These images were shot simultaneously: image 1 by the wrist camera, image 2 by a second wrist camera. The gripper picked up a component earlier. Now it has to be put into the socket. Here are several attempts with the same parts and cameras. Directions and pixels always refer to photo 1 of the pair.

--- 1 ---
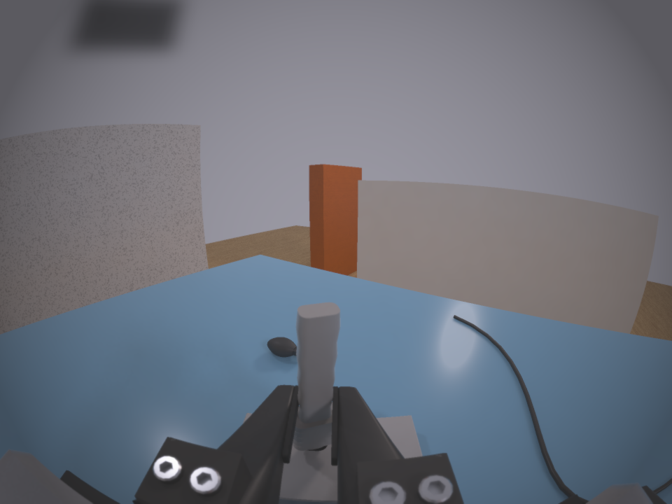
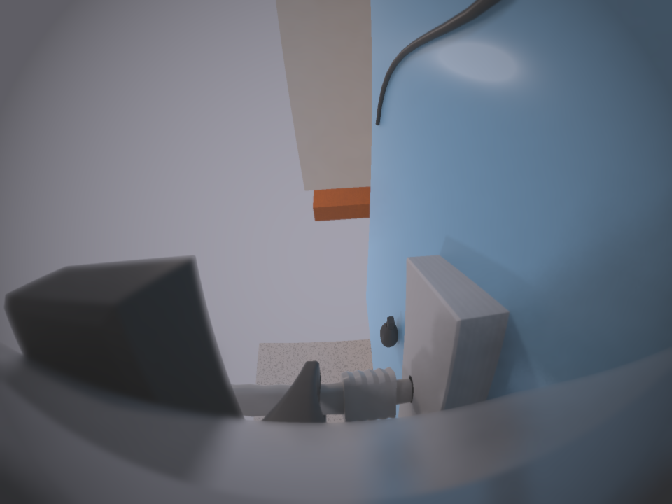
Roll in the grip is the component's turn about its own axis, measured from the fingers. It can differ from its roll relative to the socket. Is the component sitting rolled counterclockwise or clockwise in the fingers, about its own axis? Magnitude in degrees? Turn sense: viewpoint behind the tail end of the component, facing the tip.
counterclockwise, 21°
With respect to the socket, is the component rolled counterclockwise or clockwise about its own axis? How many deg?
counterclockwise, 21°
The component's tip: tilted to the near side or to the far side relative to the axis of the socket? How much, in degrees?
far side, 8°

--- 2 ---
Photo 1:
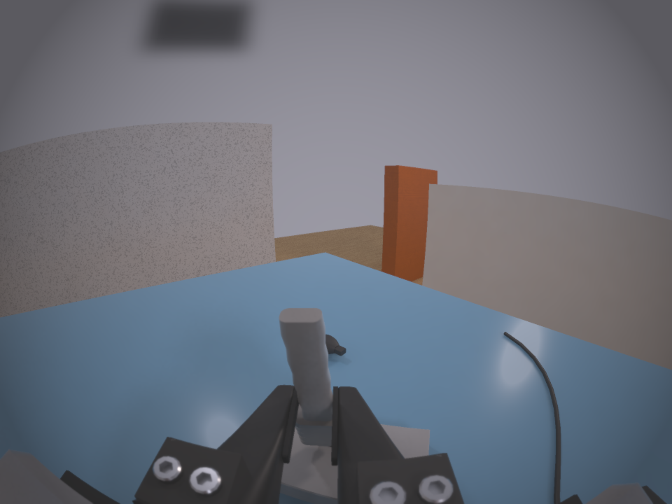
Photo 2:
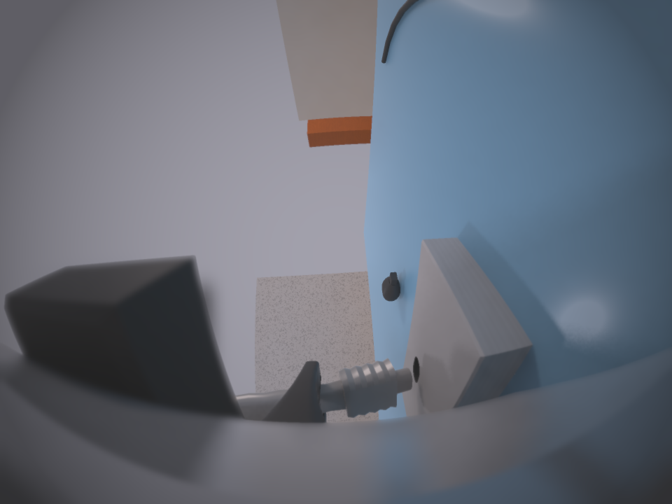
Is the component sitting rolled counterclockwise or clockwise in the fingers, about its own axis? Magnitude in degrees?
clockwise, 1°
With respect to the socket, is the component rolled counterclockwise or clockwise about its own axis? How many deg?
counterclockwise, 15°
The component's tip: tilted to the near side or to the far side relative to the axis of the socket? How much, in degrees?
far side, 10°

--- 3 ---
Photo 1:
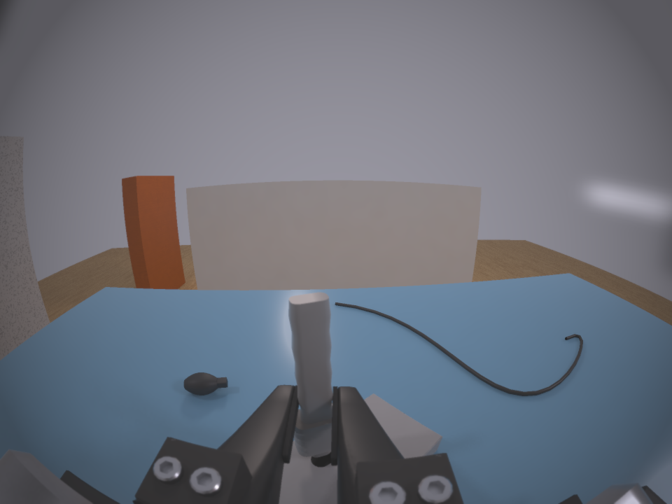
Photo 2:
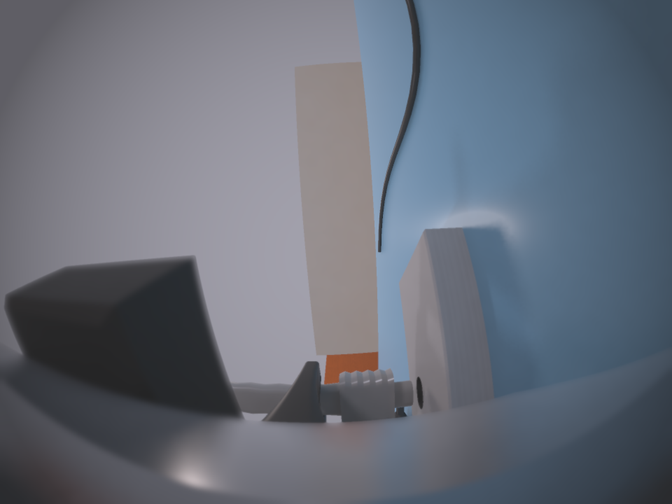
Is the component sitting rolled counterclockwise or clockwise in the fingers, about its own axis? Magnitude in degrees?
counterclockwise, 22°
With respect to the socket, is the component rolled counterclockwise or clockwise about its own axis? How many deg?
clockwise, 18°
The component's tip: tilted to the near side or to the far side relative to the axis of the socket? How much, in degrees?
near side, 1°

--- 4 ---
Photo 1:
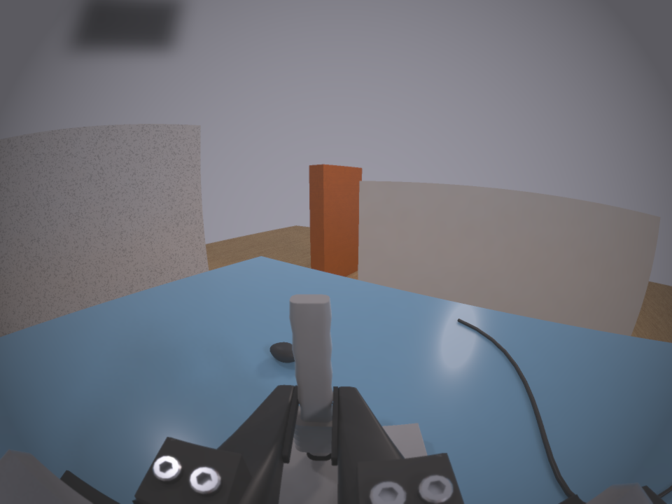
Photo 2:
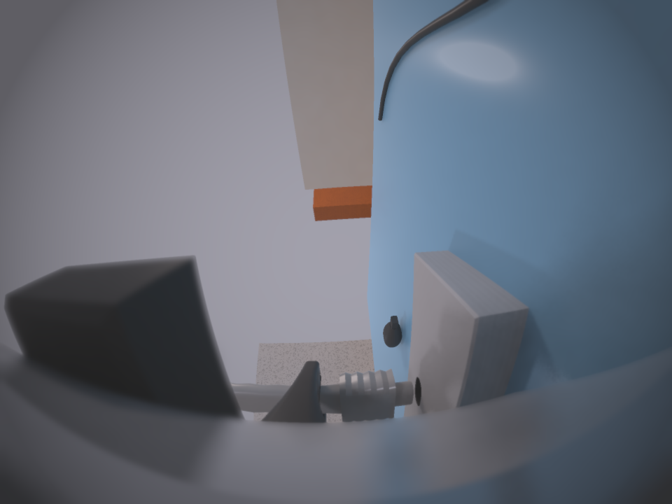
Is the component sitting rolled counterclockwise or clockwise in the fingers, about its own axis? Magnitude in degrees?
0°
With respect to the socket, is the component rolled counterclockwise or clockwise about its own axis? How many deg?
0°
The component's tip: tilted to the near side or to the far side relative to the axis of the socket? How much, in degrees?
0°

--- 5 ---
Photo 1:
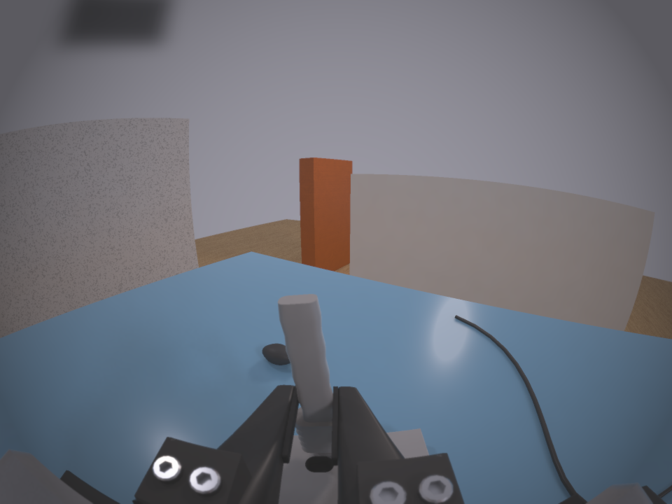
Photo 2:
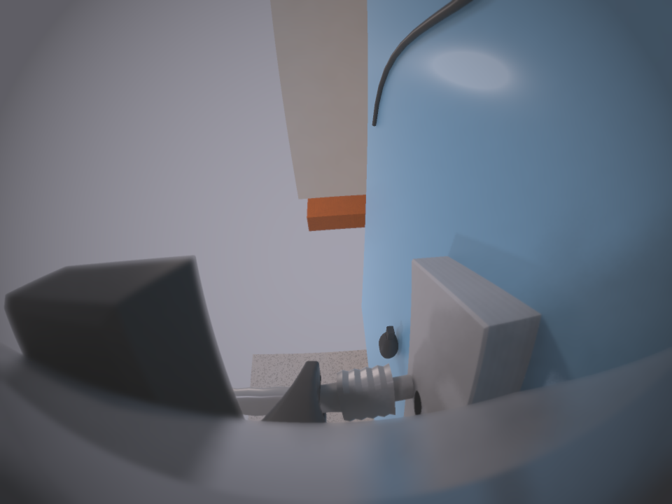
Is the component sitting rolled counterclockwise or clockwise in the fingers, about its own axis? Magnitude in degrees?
0°
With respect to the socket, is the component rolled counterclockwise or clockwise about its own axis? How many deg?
clockwise, 2°
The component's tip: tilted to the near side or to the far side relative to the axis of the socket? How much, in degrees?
near side, 2°
